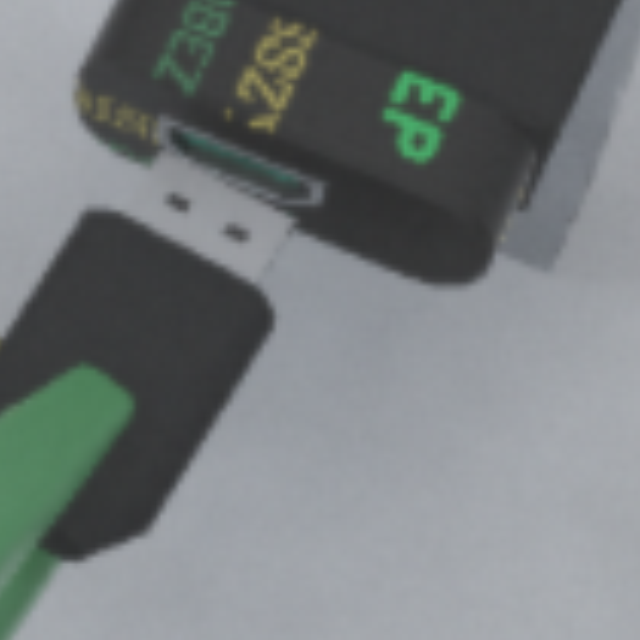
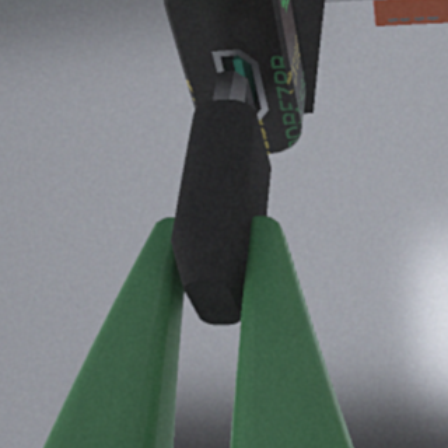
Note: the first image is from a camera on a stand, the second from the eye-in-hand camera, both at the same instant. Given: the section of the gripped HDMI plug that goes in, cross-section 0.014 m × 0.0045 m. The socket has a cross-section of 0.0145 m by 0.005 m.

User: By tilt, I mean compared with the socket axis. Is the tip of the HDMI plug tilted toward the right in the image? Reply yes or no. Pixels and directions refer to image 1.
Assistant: yes

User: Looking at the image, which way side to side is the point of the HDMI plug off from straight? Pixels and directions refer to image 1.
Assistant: Right
